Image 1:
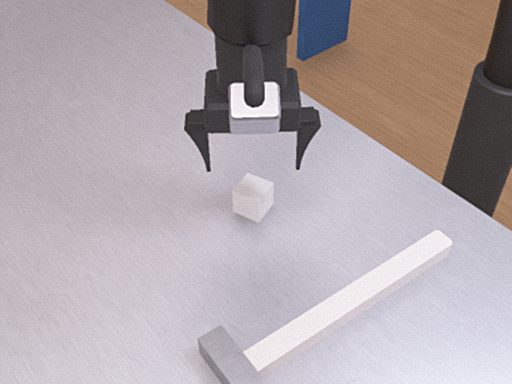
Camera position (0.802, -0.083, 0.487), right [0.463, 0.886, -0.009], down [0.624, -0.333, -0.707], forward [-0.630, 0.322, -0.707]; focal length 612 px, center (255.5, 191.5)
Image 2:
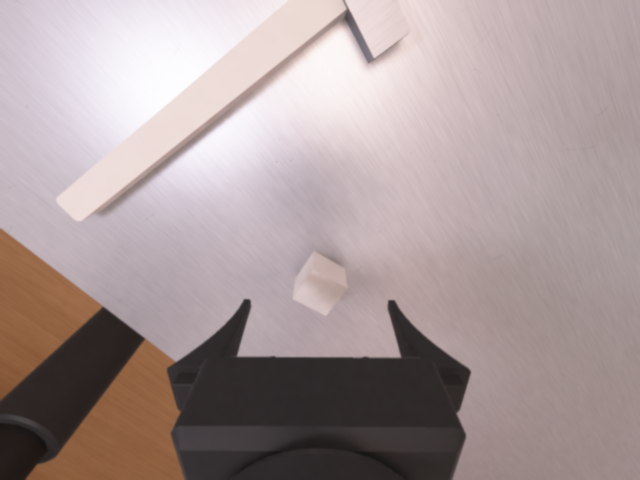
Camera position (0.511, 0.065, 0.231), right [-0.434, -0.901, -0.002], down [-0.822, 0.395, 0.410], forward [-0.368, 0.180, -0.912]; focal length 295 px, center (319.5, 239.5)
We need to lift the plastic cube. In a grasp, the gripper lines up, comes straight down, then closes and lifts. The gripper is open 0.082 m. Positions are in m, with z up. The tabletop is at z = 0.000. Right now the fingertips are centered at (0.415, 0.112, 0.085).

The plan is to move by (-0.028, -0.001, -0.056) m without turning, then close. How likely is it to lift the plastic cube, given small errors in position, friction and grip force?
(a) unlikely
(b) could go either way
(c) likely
b

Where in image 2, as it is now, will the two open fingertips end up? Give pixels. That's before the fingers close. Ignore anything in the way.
(284, 287) and (386, 287)

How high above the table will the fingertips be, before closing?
0.029 m
